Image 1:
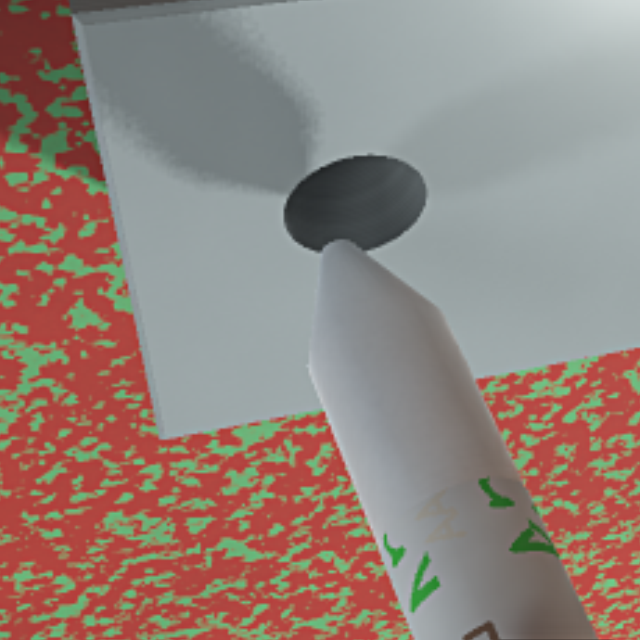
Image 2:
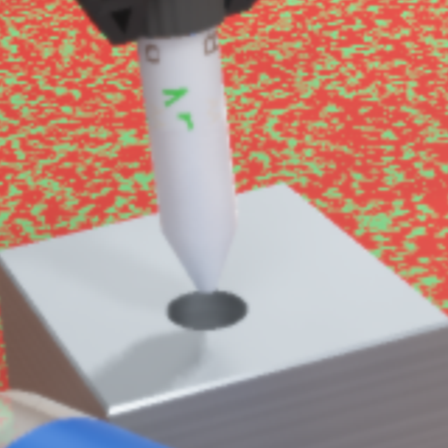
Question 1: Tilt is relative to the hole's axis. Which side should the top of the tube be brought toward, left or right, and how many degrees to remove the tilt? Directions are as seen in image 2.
Right, 3°

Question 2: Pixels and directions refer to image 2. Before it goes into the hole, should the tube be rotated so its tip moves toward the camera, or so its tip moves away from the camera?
It should be rotated so its tip moves away from the camera.

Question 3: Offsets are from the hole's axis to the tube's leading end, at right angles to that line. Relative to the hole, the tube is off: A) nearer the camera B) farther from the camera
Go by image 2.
A

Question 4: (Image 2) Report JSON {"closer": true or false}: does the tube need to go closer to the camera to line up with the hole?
{"closer": false}
